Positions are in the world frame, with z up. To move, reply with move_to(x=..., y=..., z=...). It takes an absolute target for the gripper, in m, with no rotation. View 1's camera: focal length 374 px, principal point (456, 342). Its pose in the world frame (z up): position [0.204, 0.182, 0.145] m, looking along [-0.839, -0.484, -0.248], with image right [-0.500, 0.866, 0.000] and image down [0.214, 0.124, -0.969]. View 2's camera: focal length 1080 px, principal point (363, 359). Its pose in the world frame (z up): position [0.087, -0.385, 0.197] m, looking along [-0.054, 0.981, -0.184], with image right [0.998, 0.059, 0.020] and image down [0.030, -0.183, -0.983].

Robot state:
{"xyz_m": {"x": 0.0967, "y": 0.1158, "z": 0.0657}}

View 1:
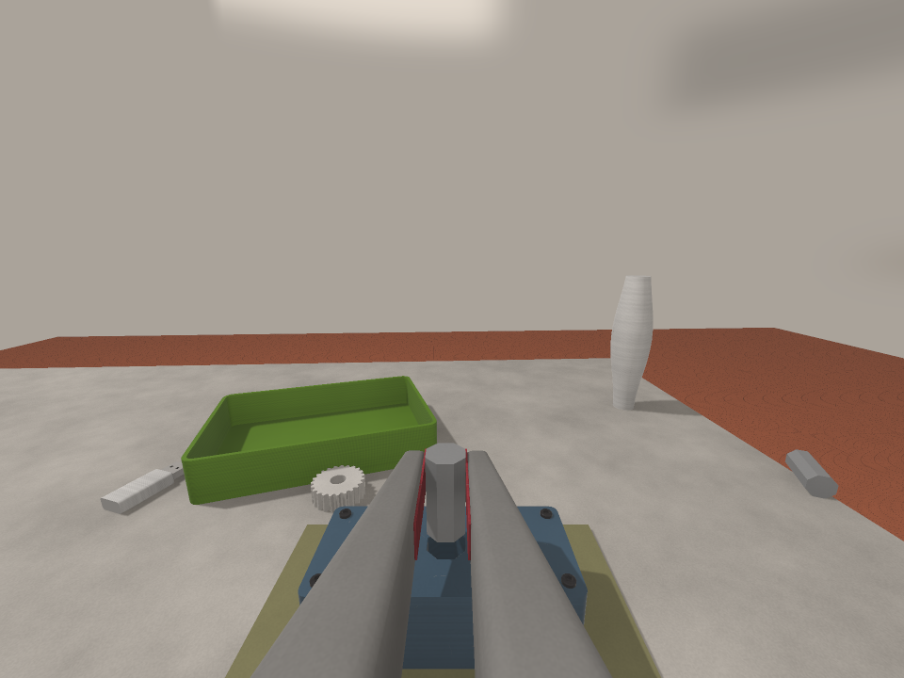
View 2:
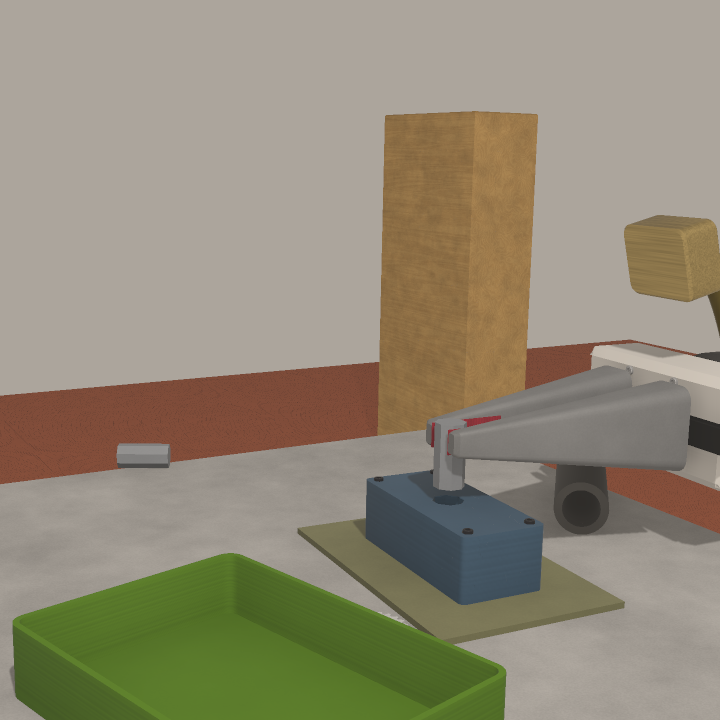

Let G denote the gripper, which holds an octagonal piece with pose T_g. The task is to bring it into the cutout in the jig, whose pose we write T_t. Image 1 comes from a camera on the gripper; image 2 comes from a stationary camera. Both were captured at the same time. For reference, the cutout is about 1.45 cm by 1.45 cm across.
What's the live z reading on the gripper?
0.0657 m

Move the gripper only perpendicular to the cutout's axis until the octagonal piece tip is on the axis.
move_to(x=0.0967, y=0.1158, z=0.0657)
